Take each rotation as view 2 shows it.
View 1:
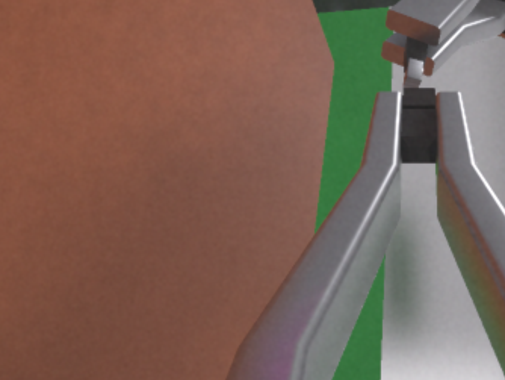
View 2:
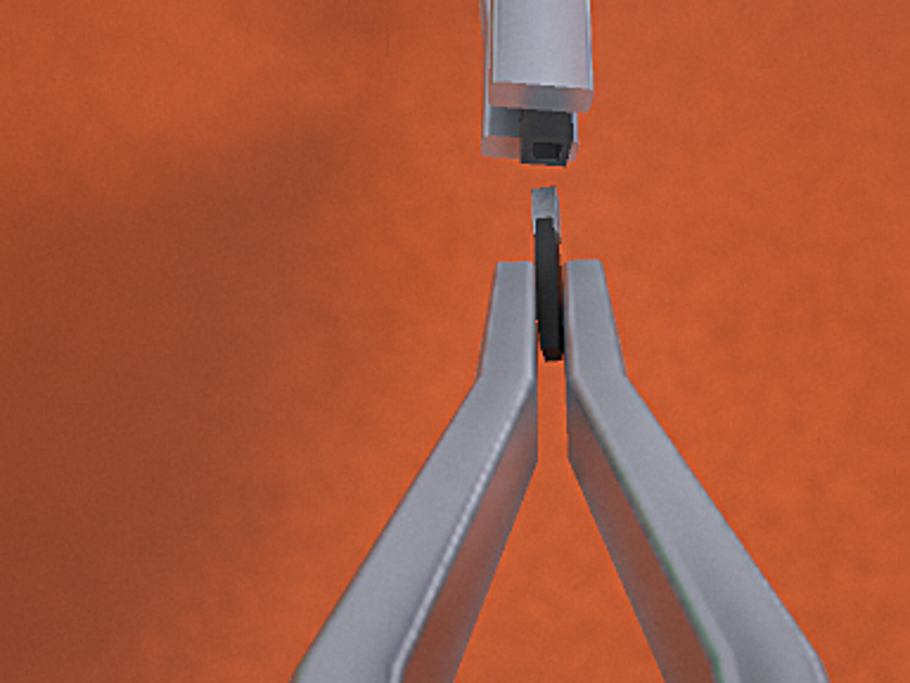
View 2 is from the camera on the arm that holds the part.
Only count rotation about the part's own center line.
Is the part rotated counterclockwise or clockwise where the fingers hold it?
counterclockwise
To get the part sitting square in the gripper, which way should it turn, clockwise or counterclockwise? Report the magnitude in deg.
9 degrees clockwise
